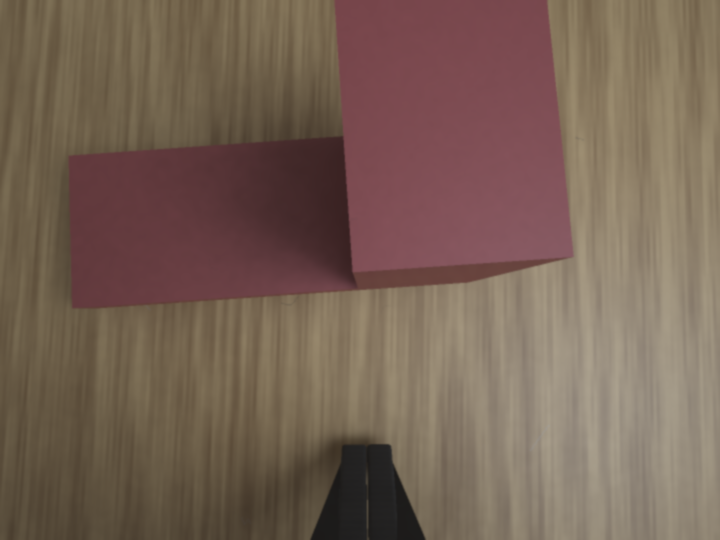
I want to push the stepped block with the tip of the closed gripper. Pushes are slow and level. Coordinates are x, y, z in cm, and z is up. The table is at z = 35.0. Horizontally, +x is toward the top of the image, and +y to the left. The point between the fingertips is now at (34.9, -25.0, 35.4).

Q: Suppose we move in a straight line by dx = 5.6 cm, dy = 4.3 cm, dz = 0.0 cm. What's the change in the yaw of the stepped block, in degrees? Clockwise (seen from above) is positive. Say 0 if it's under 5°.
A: 20
